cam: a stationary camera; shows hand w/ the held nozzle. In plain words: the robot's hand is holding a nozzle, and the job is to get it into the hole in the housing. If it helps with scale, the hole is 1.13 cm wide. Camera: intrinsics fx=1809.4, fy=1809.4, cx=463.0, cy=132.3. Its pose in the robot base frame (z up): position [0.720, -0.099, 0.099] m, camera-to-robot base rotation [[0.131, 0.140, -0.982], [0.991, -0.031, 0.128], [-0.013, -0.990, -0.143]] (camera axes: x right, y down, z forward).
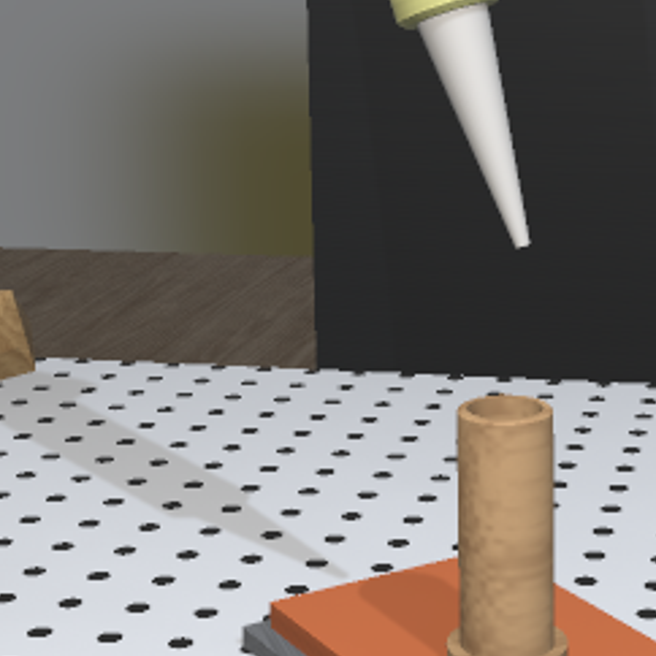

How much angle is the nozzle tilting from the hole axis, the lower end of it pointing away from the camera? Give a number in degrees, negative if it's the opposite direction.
-10

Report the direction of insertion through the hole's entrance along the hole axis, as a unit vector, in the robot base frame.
[0.00, 0.00, -1.00]

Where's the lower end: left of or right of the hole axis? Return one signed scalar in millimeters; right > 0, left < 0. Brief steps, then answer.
Lower end at (522, 246), hole at (505, 408)
Gap along the axis ≈ 24.5 mm
Pushed straight in, it lands at (524, 408)
Its miss has a component of 19.2 px right
Scale that way ≈ 6.75 px/mm
Offset = 19.2 / 6.75 = 2.8 mm
=> +2.8

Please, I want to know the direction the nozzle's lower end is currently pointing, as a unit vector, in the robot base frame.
[0.21, 0.26, -0.94]

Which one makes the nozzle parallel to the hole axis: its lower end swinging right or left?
Left

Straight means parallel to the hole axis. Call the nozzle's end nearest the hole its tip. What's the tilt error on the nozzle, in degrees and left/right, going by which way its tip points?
17° right

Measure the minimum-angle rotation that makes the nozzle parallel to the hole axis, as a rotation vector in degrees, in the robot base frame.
[-15, 12, 0]
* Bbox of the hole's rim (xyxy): [467, 397, 543, 419]
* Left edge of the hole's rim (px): (466, 408)
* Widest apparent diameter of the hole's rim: 76 px
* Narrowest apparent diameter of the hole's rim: 22 px
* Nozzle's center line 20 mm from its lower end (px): (482, 115)
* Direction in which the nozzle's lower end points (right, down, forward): [0.29, 0.96, -0.04]
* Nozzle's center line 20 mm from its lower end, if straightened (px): (521, 110)
